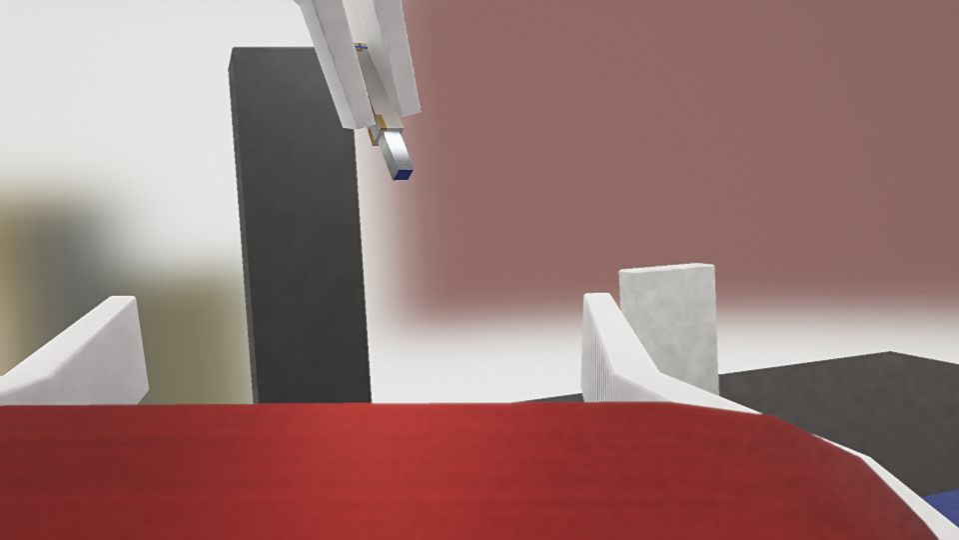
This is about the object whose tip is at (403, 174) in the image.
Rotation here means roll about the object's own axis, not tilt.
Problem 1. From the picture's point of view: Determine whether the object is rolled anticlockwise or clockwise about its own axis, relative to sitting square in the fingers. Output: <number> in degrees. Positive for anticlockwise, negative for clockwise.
-19
